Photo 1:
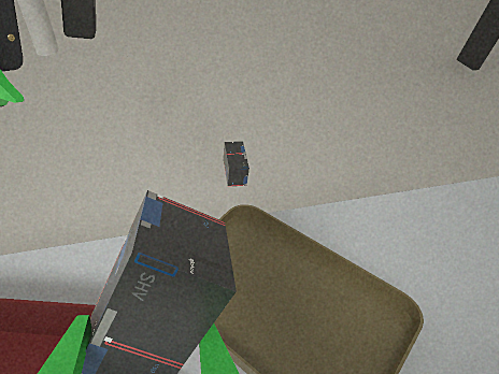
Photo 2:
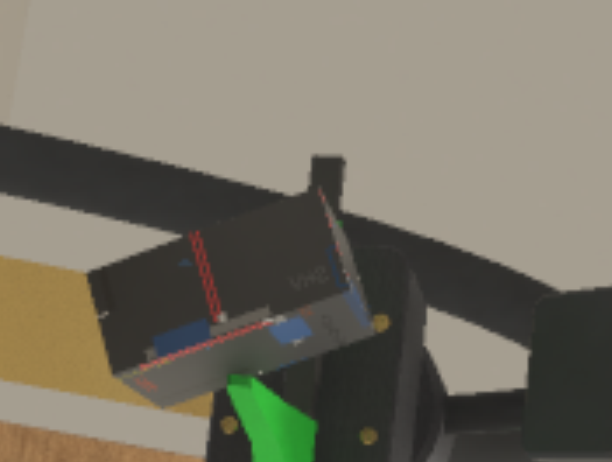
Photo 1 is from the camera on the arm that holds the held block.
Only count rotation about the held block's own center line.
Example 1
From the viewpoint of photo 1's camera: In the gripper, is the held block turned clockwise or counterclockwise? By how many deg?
clockwise, 24°
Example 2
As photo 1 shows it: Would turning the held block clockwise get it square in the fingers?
no
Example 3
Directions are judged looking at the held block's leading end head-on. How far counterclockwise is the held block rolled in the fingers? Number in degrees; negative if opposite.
24
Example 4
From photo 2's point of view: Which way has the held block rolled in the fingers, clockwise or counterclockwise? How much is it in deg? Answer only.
counterclockwise, 24°
